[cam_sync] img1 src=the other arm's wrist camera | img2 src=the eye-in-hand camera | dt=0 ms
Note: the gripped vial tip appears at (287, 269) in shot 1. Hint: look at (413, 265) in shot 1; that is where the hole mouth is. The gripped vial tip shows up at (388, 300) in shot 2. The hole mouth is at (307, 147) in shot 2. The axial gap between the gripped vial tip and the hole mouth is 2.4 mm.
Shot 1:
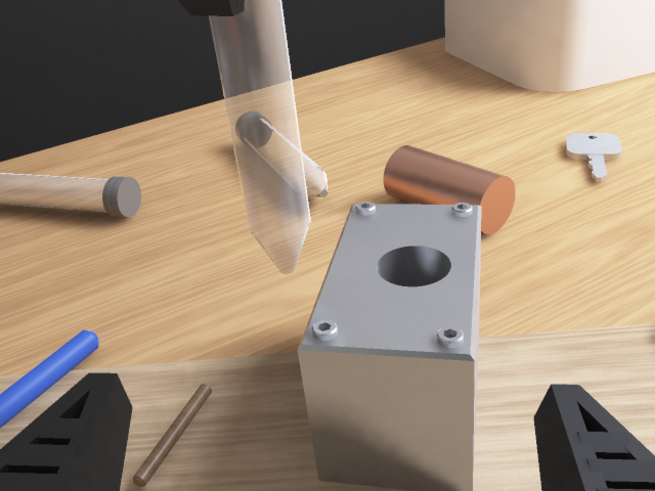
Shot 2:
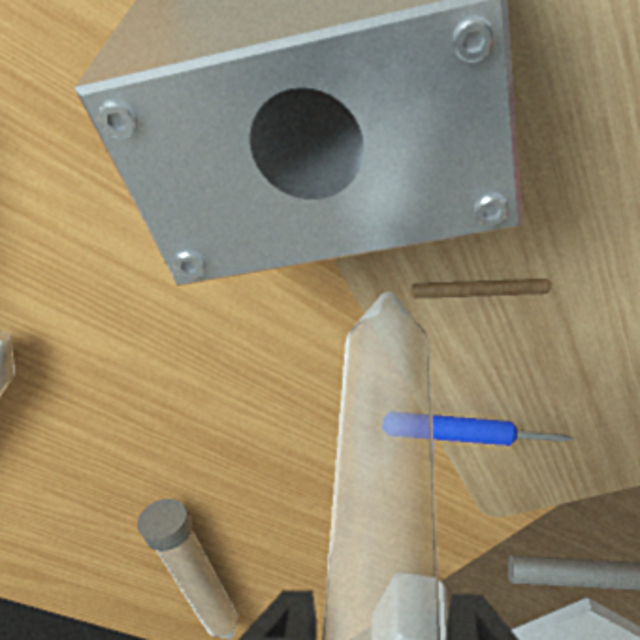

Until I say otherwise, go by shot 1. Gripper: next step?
Shift the gripped vial 33.3 mm right. Then guide it straight in.
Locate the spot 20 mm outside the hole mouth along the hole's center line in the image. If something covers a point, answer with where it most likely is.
(410, 198)
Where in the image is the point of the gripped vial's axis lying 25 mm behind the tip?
(273, 185)
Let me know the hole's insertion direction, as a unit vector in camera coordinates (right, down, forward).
[0.10, 0.85, 0.52]
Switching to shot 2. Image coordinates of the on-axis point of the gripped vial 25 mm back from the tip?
(386, 388)
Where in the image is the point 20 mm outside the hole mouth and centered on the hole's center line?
(295, 210)
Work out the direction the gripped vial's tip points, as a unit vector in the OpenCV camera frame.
[0.03, -0.76, 0.65]
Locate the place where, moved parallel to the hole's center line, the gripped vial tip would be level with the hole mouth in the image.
(388, 292)
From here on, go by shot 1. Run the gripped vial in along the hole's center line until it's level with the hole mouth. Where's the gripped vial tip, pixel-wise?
(288, 277)
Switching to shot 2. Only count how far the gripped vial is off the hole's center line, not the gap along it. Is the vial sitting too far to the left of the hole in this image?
No
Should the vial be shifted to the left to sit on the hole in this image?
Yes
